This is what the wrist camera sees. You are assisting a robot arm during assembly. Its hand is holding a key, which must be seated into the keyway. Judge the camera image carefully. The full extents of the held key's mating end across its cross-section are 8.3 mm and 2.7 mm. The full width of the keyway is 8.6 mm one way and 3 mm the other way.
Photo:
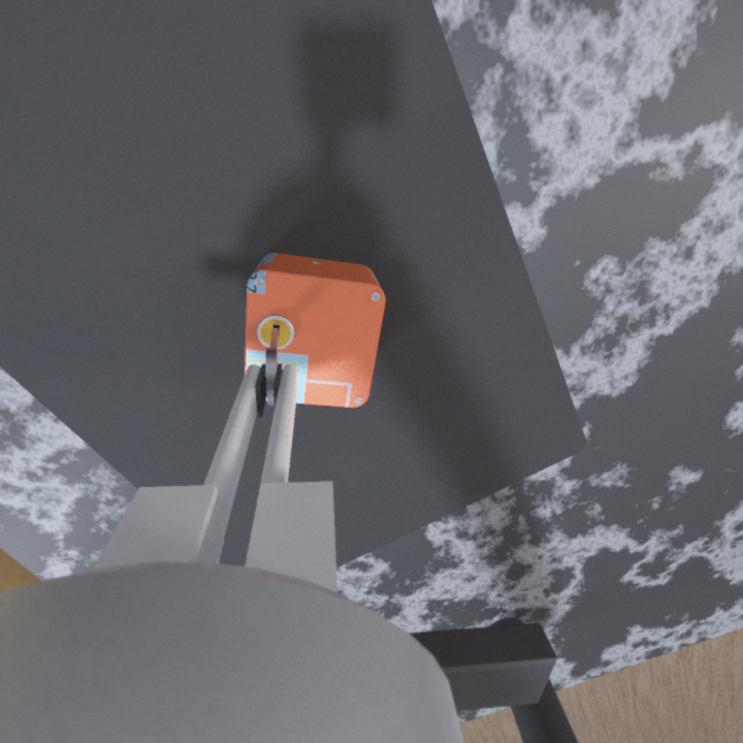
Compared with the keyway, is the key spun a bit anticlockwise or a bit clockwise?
anticlockwise
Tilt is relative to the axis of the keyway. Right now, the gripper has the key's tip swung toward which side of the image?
Left
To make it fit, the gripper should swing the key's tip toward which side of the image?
Right
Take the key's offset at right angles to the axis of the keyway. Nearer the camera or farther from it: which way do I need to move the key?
Farther from it.
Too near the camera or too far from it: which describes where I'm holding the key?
Too near the camera.
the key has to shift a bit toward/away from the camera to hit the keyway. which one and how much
away, 1 mm
